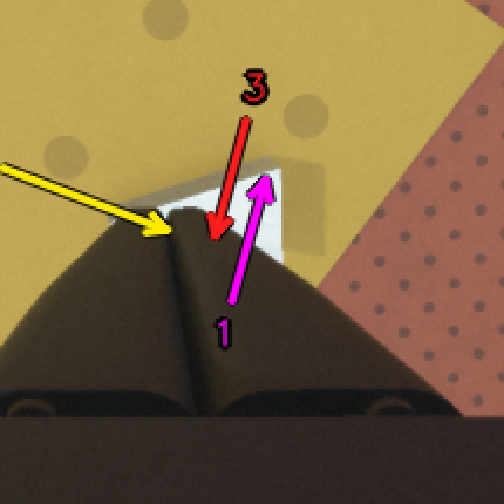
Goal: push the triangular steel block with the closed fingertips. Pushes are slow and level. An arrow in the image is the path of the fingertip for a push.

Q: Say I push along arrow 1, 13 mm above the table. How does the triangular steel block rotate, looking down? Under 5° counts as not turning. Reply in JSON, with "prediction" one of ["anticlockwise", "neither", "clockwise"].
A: {"prediction": "anticlockwise"}

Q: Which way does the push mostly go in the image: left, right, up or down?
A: up
